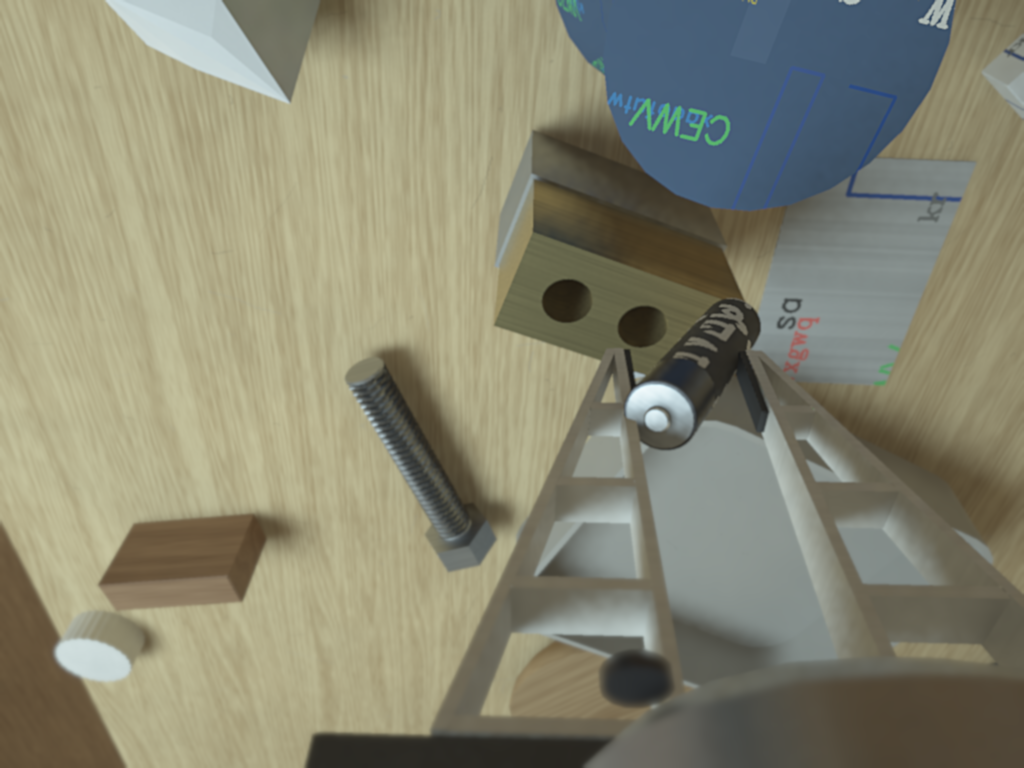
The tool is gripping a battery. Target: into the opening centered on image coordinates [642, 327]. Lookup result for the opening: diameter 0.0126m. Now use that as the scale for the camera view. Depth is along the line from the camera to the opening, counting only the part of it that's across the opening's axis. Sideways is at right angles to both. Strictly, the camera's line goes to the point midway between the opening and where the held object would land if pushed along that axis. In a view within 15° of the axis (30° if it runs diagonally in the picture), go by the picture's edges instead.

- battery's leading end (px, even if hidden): (732, 325)
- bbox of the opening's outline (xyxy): [617, 305, 667, 347]
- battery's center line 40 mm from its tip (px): (667, 406)
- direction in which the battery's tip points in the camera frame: [0.47, -0.35, 0.81]
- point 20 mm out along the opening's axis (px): (652, 373)
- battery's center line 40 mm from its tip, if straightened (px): (790, 475)
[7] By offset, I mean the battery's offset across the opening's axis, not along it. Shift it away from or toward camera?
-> Away
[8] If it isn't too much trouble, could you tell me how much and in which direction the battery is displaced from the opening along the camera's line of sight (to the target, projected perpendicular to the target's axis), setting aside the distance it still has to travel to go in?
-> 22 mm toward the camera
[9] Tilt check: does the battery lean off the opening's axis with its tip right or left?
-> right
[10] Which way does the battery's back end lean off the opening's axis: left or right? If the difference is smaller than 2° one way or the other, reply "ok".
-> left
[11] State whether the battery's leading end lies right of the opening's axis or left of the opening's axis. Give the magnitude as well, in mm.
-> right, 18 mm
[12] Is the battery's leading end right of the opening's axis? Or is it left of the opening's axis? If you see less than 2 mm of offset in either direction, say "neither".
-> right
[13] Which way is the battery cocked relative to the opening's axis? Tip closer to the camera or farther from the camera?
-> farther
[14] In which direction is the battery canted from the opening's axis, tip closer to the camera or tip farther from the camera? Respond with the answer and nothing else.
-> farther
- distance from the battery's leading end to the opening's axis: 28 mm
